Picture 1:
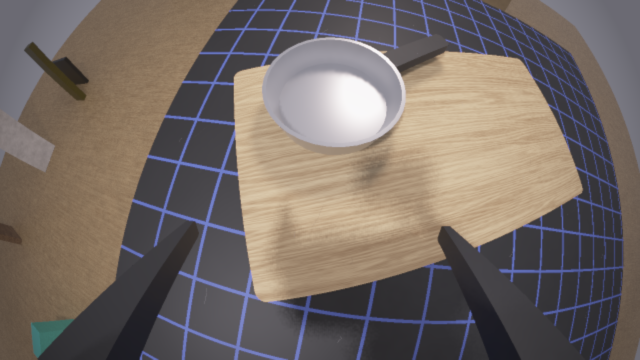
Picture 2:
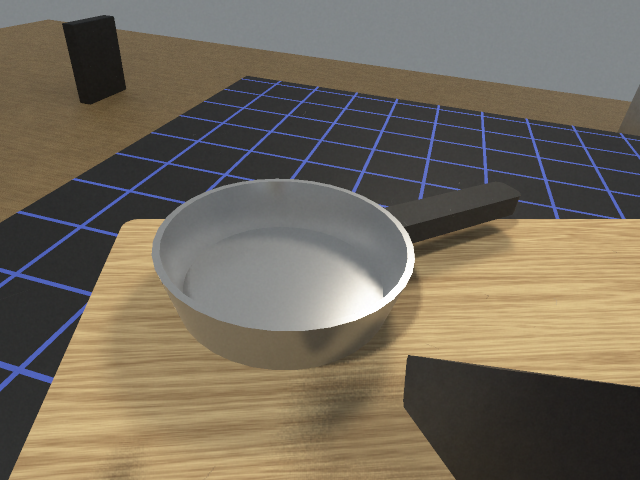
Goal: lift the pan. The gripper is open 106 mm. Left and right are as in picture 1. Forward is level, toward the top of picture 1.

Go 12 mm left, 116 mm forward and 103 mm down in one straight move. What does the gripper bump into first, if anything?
The pan
